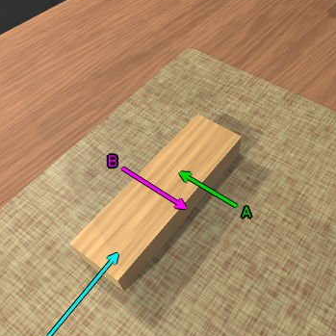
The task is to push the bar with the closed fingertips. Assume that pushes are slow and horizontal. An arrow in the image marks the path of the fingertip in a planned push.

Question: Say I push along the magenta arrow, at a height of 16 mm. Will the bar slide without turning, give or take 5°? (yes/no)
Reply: no
